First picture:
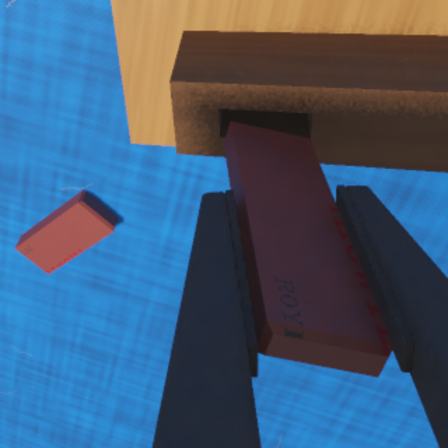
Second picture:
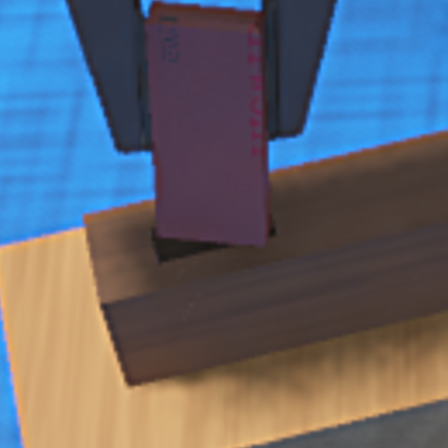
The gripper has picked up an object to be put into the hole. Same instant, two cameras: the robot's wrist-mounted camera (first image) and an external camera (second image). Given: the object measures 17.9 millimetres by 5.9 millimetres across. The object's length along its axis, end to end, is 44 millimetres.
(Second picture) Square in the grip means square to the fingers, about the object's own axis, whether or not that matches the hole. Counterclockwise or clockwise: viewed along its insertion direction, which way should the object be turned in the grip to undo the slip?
It should be turned counterclockwise in the grip.
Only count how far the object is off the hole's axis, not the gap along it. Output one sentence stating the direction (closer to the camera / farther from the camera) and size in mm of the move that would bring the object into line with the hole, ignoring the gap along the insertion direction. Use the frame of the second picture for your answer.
Move it 2 mm farther from the camera.
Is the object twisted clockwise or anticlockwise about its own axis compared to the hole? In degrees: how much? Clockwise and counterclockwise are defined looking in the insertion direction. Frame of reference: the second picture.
18° clockwise
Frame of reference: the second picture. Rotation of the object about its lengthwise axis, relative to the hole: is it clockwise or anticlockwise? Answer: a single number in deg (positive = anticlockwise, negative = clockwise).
-18
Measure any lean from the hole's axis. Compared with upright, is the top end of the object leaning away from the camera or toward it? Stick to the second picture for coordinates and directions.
away
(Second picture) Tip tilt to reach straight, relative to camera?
5° away from the camera.
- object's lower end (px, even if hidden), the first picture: x=265, y=138
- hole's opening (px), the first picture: x=264, y=125
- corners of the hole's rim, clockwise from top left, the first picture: x=218, y=108, x=312, y=113, x=311, y=143, x=220, y=137
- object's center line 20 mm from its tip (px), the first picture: x=285, y=210
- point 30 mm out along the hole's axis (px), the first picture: x=266, y=252
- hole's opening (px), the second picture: x=213, y=232
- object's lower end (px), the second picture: x=214, y=234
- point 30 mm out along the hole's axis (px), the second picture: x=177, y=102
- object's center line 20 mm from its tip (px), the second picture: x=210, y=138
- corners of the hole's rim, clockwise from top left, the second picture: x=149, y=229, x=268, y=201, x=276, y=235, x=157, y=263
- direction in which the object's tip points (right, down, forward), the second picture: [-0.07, 0.70, 0.71]
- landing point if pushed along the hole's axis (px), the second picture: x=216, y=240
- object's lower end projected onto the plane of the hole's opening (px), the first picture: x=265, y=133
